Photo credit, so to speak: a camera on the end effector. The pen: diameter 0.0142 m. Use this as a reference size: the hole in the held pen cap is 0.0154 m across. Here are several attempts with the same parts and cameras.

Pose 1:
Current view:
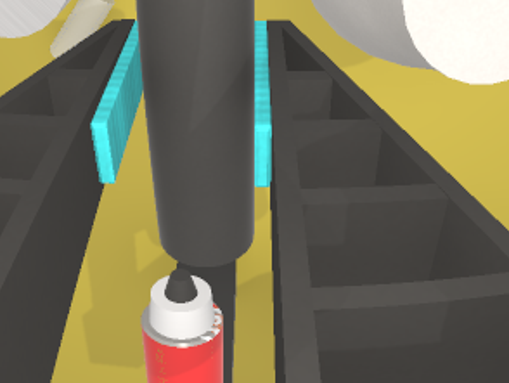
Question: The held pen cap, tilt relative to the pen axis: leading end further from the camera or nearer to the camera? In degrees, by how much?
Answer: Further, 9°
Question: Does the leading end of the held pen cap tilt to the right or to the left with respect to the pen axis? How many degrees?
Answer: Right, 2°
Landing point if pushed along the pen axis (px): (207, 279)

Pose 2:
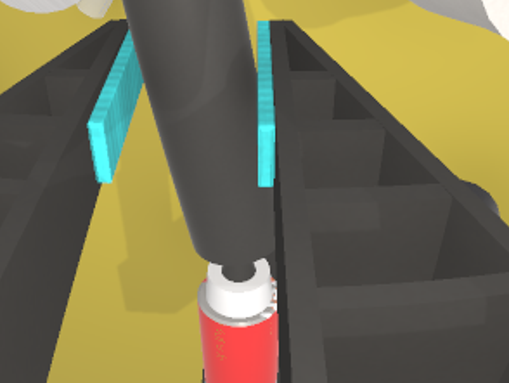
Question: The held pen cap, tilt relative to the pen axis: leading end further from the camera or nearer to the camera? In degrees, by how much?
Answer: 0°
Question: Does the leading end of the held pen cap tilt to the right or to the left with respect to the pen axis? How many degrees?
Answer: Right, 10°
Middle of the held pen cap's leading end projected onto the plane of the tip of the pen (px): (239, 253)
